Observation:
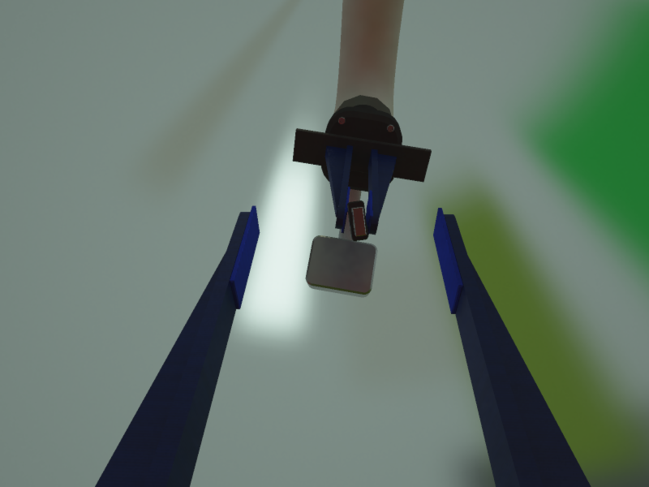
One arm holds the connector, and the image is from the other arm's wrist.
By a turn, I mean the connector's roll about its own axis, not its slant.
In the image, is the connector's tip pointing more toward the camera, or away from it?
toward
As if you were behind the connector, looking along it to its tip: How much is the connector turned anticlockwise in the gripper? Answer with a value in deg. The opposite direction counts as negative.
-17
